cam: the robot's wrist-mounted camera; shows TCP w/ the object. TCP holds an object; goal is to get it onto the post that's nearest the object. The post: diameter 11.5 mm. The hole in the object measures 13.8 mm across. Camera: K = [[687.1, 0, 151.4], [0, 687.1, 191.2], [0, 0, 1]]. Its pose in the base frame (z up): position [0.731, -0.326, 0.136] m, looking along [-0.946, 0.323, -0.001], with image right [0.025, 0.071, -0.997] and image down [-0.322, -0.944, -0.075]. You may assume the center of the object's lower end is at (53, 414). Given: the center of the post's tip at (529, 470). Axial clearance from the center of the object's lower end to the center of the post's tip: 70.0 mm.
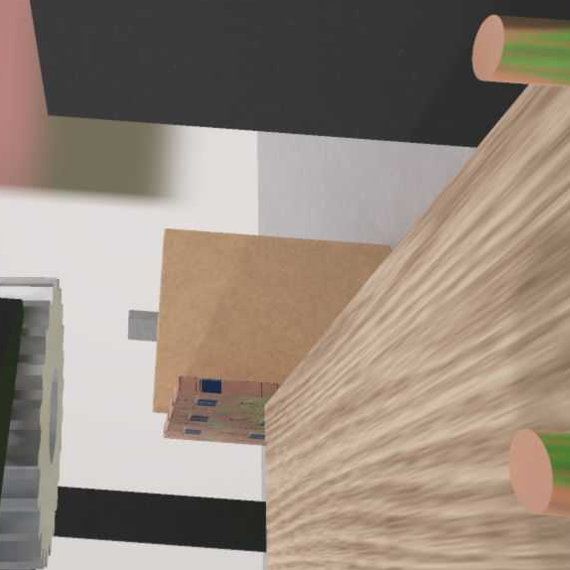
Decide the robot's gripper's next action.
Swing the object's tail end 4 degrees toward the top of the picture, pivoting on its leading end. Move the object 3 mm toward the bottom of the picture and 3 mm toward the viewer. Then slide it straight on.
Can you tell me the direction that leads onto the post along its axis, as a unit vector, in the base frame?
[0.00, 0.00, -1.00]
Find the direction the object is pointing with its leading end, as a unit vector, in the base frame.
[-0.03, 0.07, -1.00]
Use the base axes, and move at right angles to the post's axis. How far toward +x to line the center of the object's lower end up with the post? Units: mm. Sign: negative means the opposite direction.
+3
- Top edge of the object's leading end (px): (58, 293)
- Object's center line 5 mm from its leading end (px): (20, 414)
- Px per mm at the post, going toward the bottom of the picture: 7.4
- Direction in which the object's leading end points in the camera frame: [1.00, 0.02, 0.05]
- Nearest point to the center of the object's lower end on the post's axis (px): (49, 434)
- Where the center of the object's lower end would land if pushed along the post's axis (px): (516, 449)
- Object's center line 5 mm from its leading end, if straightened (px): (20, 411)
